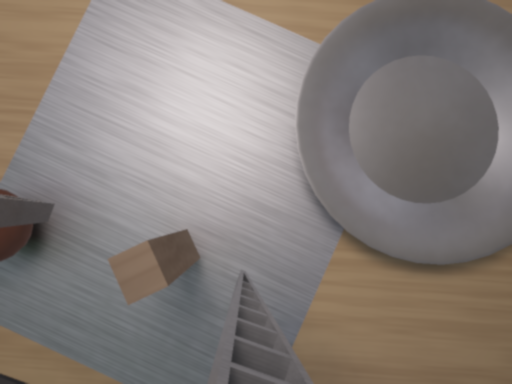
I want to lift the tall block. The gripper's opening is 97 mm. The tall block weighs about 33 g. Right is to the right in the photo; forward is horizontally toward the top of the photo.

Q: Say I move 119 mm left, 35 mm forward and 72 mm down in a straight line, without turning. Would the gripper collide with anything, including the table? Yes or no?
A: Yes
